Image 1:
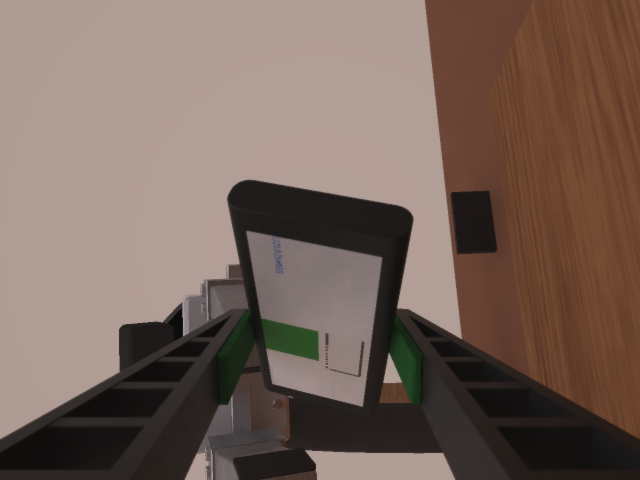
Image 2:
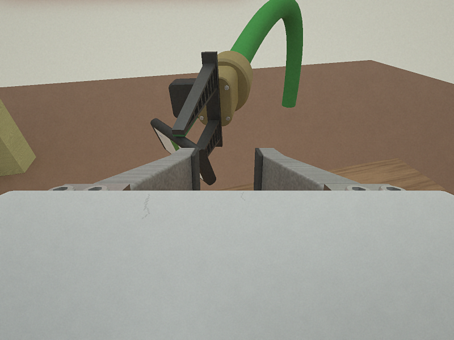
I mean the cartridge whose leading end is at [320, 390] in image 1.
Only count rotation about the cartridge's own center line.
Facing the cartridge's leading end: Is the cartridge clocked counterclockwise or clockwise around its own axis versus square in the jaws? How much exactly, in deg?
15° counterclockwise

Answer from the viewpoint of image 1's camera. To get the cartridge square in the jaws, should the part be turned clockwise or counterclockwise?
Counterclockwise

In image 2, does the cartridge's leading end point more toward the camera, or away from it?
Toward

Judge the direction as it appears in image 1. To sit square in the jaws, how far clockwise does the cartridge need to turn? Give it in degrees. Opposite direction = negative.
-15
